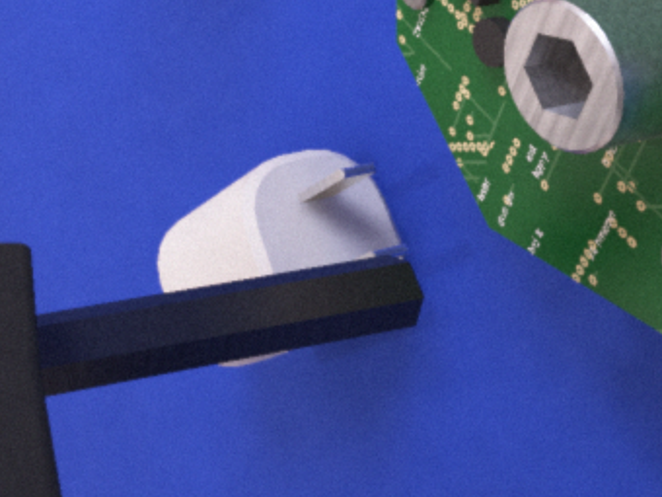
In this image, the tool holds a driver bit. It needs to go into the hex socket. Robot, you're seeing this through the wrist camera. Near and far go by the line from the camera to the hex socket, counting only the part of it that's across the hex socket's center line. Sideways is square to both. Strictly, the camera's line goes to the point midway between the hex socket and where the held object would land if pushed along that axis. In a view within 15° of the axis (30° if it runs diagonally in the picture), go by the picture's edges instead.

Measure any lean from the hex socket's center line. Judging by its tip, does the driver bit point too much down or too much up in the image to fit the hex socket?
down
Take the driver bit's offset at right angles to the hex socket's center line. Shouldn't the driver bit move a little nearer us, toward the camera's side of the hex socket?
Yes
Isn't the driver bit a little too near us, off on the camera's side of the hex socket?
No
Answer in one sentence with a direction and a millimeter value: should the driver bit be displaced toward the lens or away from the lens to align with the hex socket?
It should be displaced 38 mm toward the lens.
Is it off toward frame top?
No
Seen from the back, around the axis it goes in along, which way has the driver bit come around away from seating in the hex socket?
Counterclockwise
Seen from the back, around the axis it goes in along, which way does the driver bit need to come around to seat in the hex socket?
Clockwise
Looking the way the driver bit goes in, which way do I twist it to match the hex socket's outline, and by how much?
Clockwise, 8°
